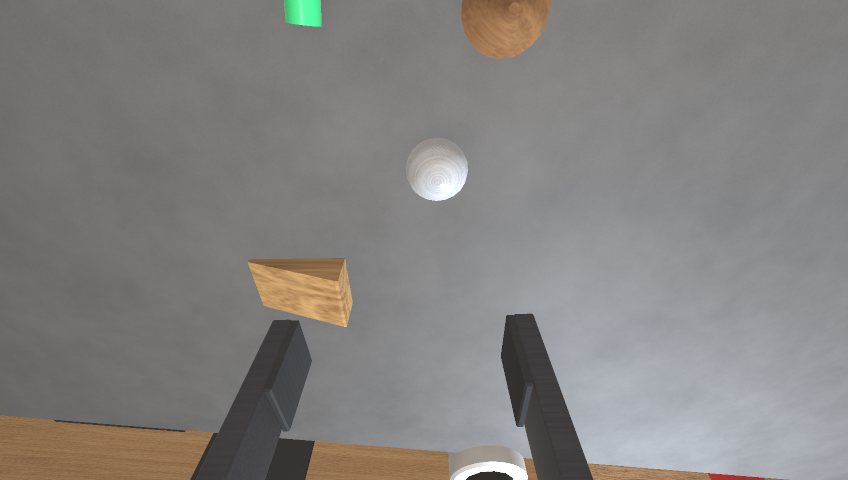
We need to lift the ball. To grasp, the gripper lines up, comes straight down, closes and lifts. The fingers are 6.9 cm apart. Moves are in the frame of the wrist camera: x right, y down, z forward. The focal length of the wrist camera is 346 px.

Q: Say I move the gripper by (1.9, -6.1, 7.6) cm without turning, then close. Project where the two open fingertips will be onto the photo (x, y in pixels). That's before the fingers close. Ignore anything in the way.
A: (384, 195) and (505, 191)

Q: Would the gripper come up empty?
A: No.

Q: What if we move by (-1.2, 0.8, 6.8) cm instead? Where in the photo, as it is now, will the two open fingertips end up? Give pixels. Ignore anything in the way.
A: (326, 319) and (451, 316)

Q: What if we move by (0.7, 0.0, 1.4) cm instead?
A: (336, 330) and (512, 326)
